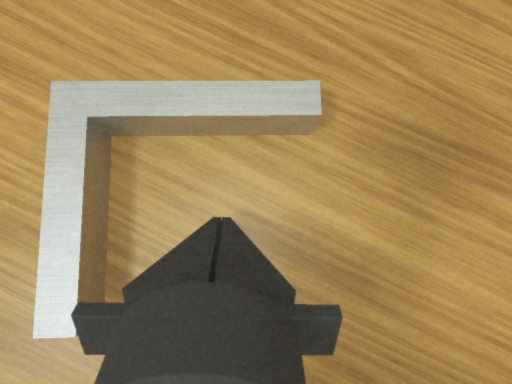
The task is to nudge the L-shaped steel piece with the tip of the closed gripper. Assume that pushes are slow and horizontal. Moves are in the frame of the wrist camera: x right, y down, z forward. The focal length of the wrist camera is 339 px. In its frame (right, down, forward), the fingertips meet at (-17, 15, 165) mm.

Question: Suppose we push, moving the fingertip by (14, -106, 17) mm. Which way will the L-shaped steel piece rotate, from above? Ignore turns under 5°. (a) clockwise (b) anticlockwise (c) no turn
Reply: b
